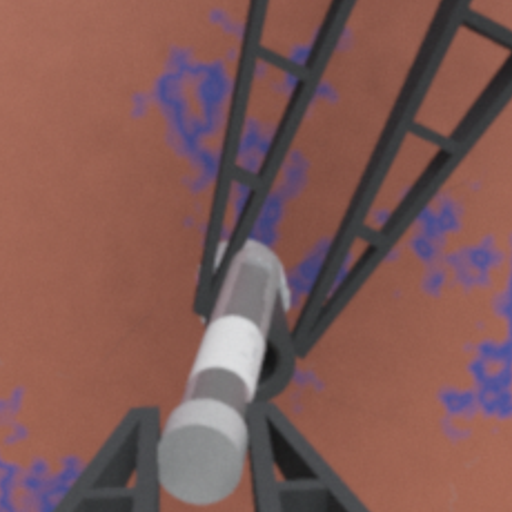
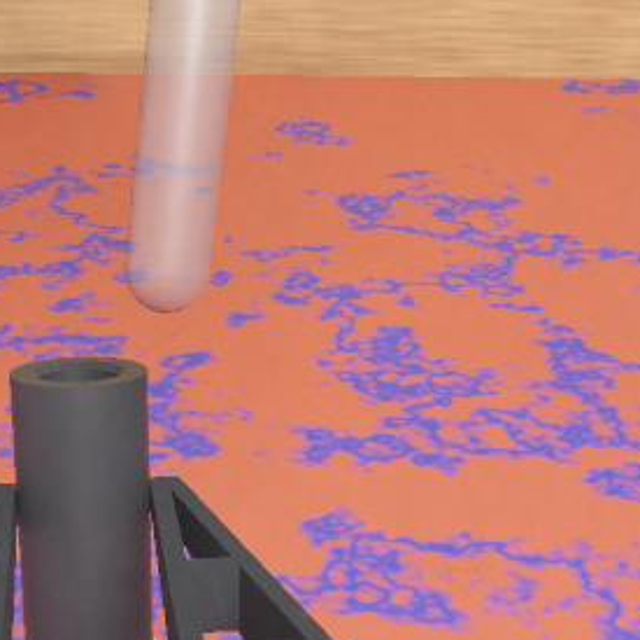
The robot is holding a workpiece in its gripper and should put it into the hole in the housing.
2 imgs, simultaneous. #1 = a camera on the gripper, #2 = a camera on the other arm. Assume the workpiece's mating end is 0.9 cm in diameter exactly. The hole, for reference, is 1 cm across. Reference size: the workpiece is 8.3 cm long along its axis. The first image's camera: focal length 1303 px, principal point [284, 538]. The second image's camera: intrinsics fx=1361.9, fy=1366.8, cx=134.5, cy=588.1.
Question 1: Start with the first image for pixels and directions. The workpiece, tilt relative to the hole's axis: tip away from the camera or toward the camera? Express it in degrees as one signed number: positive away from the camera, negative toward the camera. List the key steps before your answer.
Tip at [257, 265]
50 mm back along its center line: [226, 367]
If it were straight, that would be at [276, 368]
The difference has a component of 6.6 px toward the camera
At about 6.51 px/mm, that's 6.6 / 6.51 = 1.0 mm
Its tail end leans asin(1.0 / 50) = 1° that way, so its tip points away from the camera
So: 1
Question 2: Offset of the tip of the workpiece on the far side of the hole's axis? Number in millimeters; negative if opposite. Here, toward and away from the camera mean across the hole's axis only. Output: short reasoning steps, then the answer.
The first image: tip at [257, 265], hole at [251, 363]
The second image: tip at [162, 311], hole at [78, 371]
Let g be the gap along the axis, d the offset away from the first image's camera, and s the offset to the right in the first image
s ≈ 3.9 mm
In the first image it looks -17.0 mm out along the axis: 0.36 g + 0.93 d - 0.02 s = -17.0
In the second image it looks 5.9 mm out along the axis: 0.98 g + 0.18 d - 0.12 s = 5.9
Solving: g = 10.6 mm, d = -22.3 mm
So: -22.3
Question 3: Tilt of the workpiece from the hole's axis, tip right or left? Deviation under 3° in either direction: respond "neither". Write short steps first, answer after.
Tip at [257, 265]
50 mm back along its center line: [226, 367]
If it were straight, that would be at [276, 368]
The difference has a component of 48.7 px left
At about 6.93 px/mm, that's 48.7 / 6.93 = 7.0 mm
Its tail end leans asin(7.0 / 50) = 8° that way, so its tip points right
So: right
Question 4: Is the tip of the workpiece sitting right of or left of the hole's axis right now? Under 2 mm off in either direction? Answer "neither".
right
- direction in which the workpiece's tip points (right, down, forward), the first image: [0.07, -0.48, 0.88]
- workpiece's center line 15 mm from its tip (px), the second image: [177, 165]
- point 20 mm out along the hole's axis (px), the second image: [71, 203]
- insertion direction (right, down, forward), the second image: [0.02, 0.93, 0.37]
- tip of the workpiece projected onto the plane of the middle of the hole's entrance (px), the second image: [163, 409]
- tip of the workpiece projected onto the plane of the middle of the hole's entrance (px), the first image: [253, 248]
